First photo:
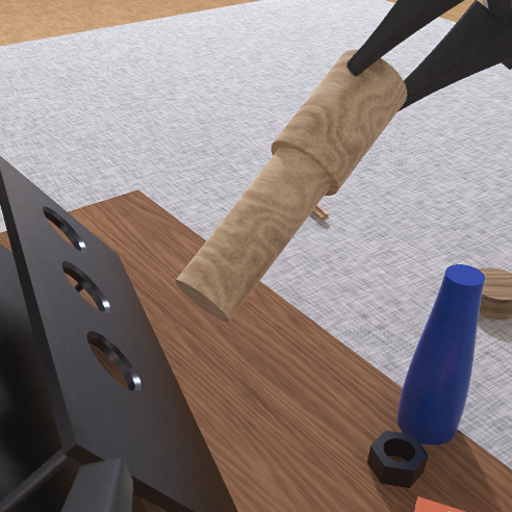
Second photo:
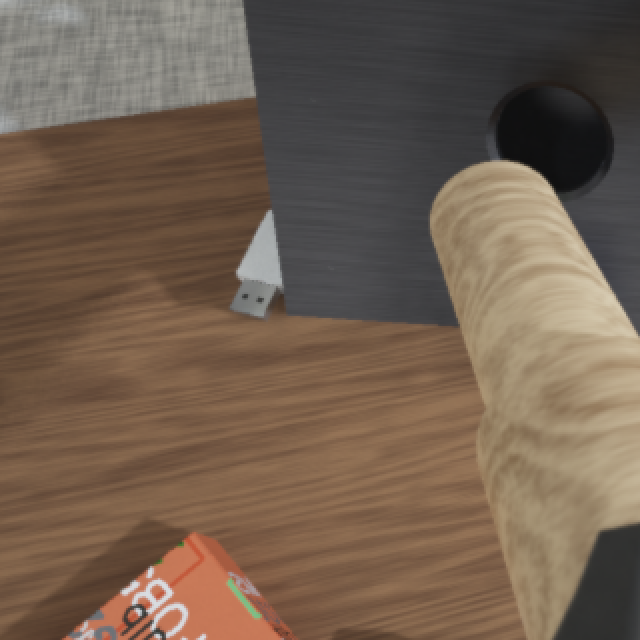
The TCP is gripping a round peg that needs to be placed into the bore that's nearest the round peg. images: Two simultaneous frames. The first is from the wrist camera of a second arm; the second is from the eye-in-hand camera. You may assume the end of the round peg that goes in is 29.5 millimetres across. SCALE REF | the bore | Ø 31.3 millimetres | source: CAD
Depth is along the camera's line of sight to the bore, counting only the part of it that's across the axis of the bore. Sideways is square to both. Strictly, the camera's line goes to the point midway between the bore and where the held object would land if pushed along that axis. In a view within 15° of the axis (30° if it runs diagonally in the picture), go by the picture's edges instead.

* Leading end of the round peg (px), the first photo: [201, 301]
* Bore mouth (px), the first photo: [114, 361]
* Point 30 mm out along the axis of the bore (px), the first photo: [163, 318]
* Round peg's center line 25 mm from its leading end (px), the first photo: [235, 257]
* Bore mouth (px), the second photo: [550, 143]
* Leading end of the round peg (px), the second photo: [496, 219]
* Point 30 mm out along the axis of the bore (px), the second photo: [533, 182]
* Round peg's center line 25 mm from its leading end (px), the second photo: [519, 272]
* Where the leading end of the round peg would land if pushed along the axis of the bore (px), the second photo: [530, 151]
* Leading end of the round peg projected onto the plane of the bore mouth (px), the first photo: [121, 371]
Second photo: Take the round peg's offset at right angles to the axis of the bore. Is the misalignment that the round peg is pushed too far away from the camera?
Yes
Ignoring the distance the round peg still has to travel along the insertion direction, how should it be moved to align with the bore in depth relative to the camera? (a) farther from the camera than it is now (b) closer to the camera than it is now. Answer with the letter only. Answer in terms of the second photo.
b
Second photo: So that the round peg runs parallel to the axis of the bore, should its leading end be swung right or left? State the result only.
Right
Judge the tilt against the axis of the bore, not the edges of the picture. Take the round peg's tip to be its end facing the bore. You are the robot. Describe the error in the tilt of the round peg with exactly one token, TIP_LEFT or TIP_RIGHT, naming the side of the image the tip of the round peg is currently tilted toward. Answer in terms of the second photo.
TIP_LEFT
